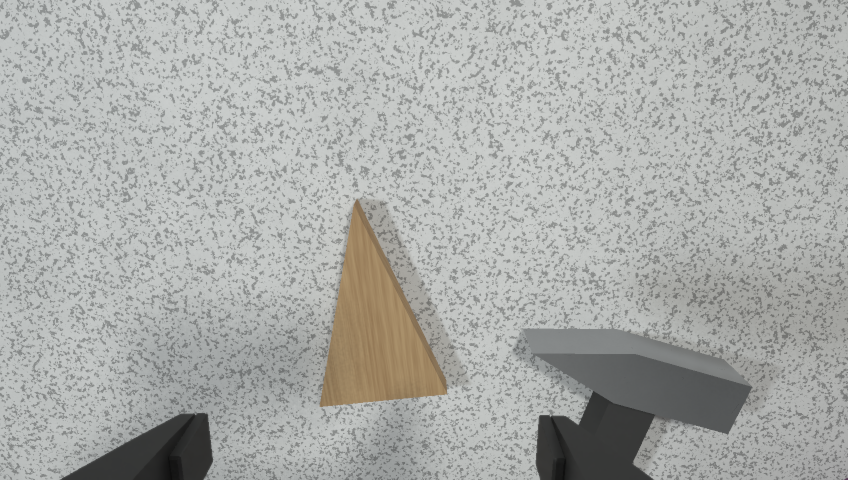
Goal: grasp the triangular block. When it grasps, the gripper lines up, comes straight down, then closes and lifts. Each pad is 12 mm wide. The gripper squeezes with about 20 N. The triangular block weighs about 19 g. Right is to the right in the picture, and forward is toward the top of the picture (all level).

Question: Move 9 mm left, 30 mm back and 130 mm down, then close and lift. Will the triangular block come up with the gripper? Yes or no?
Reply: Yes

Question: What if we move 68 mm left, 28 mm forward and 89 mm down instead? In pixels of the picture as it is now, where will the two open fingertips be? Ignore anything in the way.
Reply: (96, 209) and (295, 210)

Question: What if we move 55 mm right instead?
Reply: (476, 437) and (801, 438)

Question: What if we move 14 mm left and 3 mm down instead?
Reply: (150, 427) and (467, 429)

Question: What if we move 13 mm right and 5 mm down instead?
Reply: (276, 423) and (590, 425)

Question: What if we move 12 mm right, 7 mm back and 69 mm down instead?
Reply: (322, 326) and (531, 327)

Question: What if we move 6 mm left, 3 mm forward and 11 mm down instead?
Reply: (199, 395) and (500, 396)

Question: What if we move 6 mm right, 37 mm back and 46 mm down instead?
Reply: (298, 451) and (523, 452)

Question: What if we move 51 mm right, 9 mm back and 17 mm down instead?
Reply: (453, 427) and (735, 429)
